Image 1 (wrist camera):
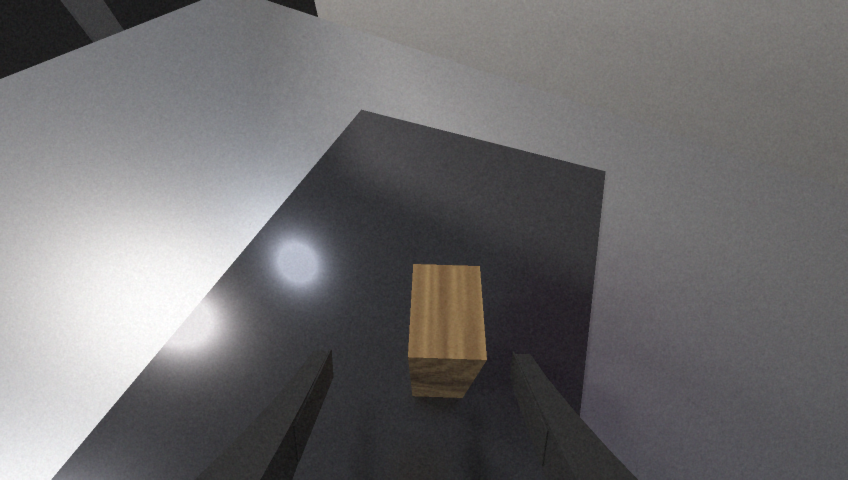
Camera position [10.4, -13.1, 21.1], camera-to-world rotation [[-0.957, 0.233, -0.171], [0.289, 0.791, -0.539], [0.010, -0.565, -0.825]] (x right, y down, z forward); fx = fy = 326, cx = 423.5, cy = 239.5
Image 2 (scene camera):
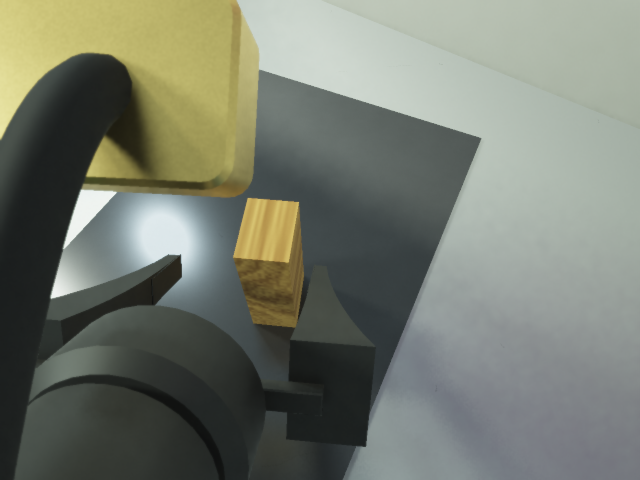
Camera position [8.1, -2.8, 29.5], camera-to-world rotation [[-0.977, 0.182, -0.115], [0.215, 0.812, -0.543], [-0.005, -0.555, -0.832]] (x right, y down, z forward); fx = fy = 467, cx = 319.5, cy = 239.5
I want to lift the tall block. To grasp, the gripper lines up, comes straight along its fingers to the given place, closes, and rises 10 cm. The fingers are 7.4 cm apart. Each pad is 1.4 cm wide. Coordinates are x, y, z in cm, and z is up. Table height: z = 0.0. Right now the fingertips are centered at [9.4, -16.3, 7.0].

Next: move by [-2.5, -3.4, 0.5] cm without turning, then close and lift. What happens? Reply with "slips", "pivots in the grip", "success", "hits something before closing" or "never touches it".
success
